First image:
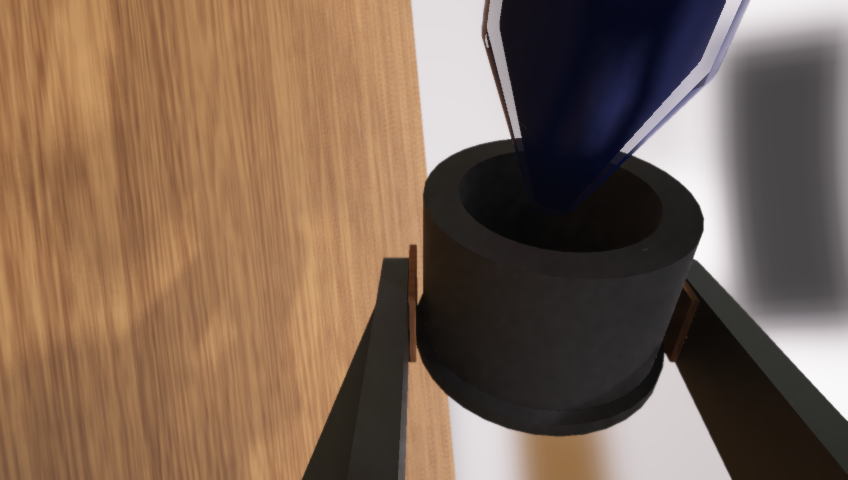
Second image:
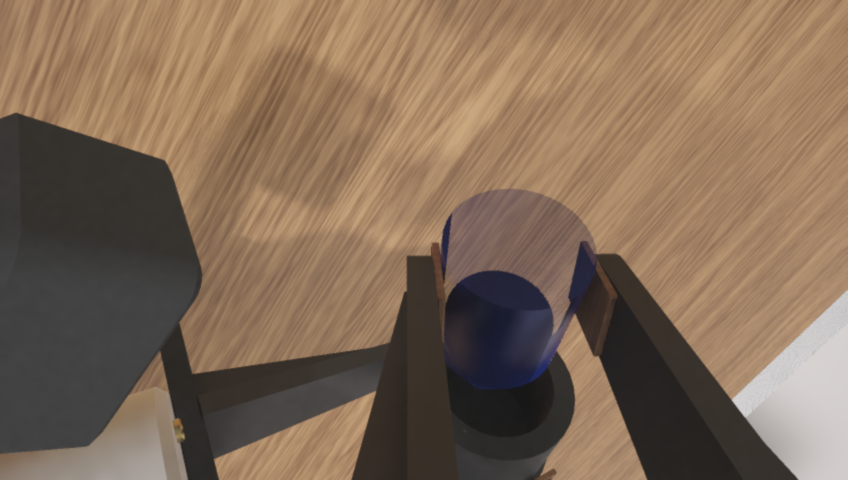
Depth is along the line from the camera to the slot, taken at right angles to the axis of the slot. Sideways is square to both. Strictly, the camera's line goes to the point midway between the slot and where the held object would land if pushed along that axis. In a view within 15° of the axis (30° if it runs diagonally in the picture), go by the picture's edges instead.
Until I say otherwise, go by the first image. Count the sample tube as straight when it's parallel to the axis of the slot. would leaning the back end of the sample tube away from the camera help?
yes
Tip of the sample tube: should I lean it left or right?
Right.
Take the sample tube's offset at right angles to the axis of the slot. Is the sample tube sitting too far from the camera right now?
No
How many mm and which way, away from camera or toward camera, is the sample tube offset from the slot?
3.8 mm toward the camera.
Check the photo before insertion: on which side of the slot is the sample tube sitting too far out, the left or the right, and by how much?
The left, 0.7 mm
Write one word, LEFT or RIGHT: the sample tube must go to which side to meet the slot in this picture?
RIGHT
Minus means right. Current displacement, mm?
0.7 mm
